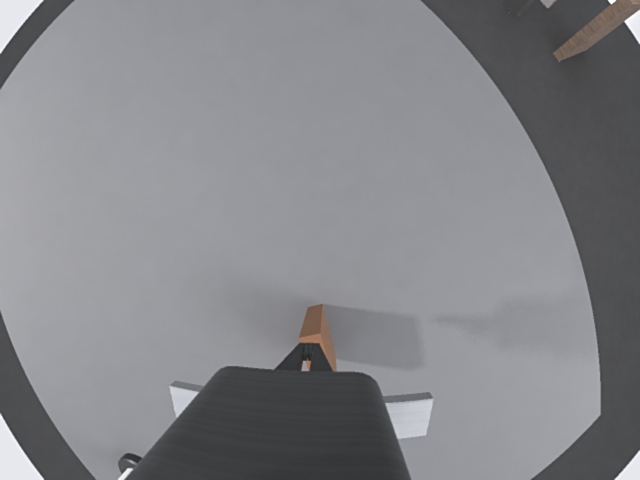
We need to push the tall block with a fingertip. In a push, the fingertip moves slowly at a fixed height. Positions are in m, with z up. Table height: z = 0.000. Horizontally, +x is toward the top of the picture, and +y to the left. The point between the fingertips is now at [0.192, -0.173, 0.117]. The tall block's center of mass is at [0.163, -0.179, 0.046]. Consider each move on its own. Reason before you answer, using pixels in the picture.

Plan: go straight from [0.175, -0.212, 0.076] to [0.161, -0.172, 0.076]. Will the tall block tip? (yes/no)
Center of mass: [320, 347]
Path: [362, 346] to [311, 363]
The push is 0.076 m up, and the edge of the base is 0.008 m past the center of mass.
Tipping takes table friction over about 0.1, and most tables have more.
Answer: yes

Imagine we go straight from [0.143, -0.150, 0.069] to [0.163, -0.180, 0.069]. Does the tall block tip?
Center of mass: [320, 347]
Path: [285, 377] to [321, 356]
The push is 0.069 m up, and the edge of the base is 0.009 m past the center of mass.
Tipping takes table friction over about 0.1, and most tables have more.
Answer: Yes

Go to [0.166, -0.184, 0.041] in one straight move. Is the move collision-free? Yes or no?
Path of the gripper's tip: [309, 345] to [326, 341]
Height above the table: 0.117 m to 0.041 m
After 0.027 m, a finger hits the tall block at [319, 341].
Answer: No

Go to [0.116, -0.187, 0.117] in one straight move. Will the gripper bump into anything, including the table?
Path of the gripper's tip: [309, 345] to [329, 439]
Height above the table: 0.117 m to 0.117 m
Nothing is in the way.
Answer: No

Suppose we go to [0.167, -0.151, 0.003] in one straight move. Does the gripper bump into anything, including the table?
Path of the gripper's tip: [309, 345] to [295, 326]
Height above the table: 0.117 m to 0.003 m
After 0.027 m, a finger hits the tall block at [307, 337].
Answer: Yes
